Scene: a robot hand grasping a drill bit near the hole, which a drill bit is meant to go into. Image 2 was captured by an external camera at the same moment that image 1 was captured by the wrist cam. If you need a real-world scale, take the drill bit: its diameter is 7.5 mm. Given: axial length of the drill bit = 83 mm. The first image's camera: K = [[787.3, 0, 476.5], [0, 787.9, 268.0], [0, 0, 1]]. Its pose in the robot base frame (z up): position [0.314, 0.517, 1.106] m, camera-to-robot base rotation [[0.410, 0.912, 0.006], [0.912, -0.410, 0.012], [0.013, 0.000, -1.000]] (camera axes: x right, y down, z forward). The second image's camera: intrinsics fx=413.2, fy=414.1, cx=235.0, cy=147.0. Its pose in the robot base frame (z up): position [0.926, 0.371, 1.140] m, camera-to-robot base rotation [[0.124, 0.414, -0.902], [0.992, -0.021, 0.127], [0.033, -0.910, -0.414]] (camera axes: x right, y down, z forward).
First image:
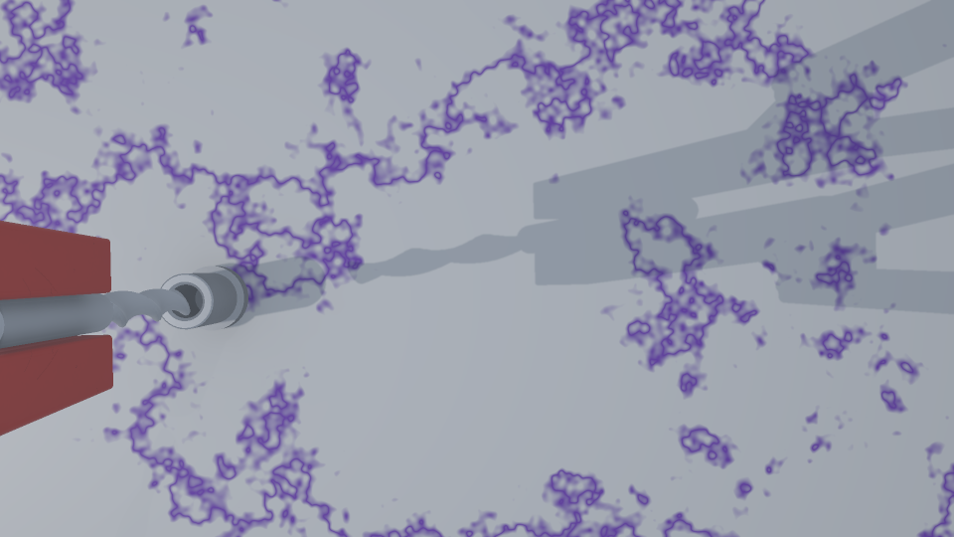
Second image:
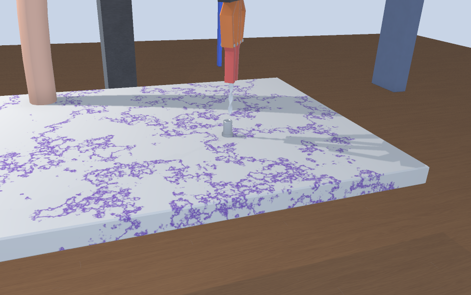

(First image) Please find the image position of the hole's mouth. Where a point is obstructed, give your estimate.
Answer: (184, 301)
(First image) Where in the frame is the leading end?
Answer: (179, 302)
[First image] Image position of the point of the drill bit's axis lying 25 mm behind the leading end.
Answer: (139, 307)
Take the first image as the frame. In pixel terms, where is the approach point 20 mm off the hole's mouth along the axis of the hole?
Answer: (154, 305)
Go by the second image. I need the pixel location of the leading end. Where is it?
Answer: (229, 113)
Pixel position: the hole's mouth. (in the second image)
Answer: (227, 120)
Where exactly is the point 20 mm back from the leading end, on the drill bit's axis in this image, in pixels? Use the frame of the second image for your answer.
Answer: (230, 101)
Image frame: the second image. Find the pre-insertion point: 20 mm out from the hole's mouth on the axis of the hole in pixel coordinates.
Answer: (228, 109)
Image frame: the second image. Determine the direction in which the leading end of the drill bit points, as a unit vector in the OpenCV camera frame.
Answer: [-0.05, 0.91, 0.41]
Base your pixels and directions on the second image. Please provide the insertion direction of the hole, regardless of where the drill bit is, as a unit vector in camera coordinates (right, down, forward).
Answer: [-0.03, 0.91, 0.41]
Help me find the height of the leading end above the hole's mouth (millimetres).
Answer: 12.6 mm
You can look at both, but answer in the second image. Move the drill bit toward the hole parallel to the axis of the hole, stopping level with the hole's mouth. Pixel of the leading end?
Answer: (229, 120)
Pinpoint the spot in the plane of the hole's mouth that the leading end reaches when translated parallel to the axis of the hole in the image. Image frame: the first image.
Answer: (197, 300)
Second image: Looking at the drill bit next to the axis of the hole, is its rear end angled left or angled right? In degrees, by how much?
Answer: Right, 1 degree
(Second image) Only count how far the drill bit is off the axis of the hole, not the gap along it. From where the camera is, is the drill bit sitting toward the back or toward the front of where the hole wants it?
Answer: front
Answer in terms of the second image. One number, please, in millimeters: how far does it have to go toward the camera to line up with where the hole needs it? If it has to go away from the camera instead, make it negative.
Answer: -0.7 mm
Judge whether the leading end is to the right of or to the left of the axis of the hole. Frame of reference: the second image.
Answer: Right
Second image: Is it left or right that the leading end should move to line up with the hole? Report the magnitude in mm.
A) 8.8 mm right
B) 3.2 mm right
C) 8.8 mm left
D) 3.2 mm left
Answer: D
